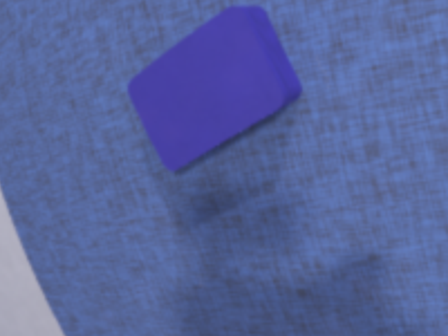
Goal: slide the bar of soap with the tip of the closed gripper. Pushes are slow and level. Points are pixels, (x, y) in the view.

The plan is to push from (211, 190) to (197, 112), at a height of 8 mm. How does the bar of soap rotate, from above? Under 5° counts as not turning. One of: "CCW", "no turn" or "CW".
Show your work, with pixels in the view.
In the view, it goes mostly up.
The center of mass is at (210, 88).
The push's line passes left of the center of mass.
Pushing up, left of the center of mass, turns it clockwise.
Answer: CW
